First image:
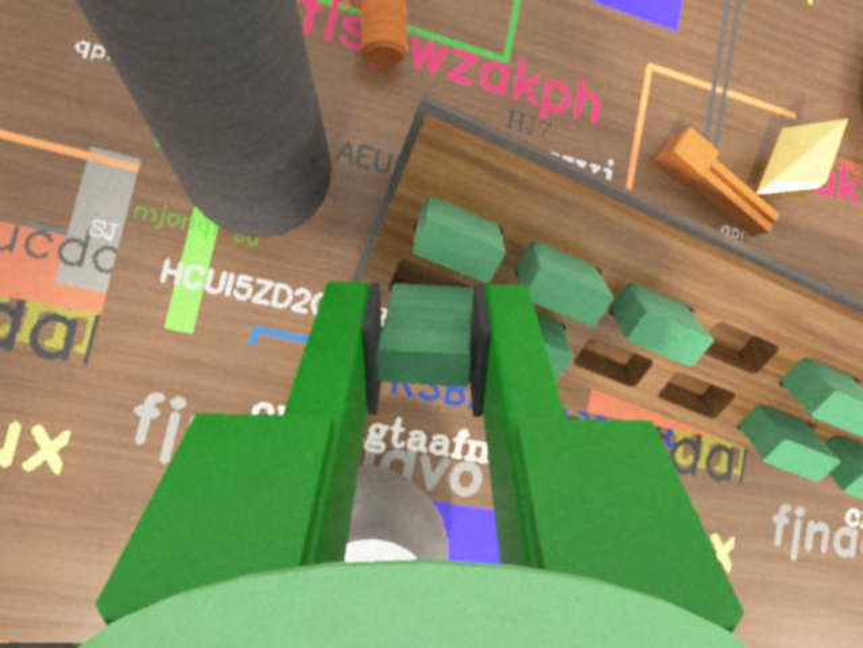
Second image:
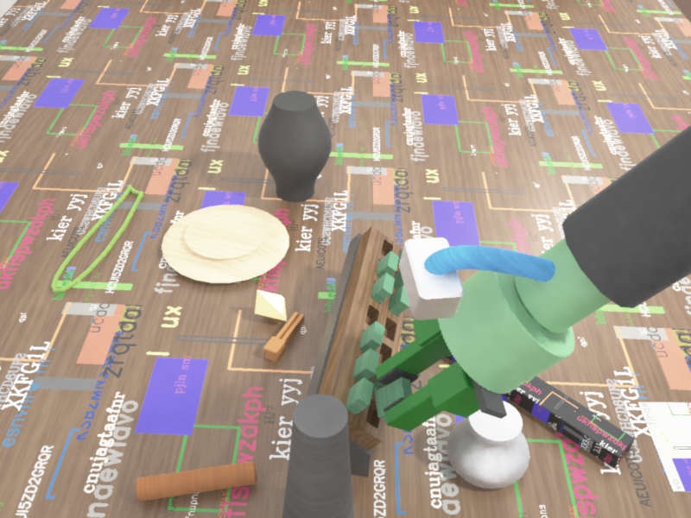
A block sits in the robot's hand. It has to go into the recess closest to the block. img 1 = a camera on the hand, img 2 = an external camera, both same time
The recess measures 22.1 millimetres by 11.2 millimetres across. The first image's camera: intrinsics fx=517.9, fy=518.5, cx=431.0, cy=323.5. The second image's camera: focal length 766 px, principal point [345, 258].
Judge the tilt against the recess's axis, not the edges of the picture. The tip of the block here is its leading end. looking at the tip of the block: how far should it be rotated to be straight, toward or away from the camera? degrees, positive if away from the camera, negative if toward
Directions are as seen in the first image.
+6°
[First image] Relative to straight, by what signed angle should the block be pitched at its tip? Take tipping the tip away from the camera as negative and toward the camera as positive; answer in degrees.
-6°
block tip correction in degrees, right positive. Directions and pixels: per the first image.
-2
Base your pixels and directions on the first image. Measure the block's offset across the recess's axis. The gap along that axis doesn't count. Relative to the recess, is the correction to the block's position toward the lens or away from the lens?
Away from the lens
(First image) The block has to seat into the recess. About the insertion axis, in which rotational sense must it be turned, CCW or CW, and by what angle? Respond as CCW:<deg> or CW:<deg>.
CW:22
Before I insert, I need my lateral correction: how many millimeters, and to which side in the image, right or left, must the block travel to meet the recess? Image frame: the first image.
1 mm, left
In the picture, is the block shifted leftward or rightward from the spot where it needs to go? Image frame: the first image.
It's shifted rightward.
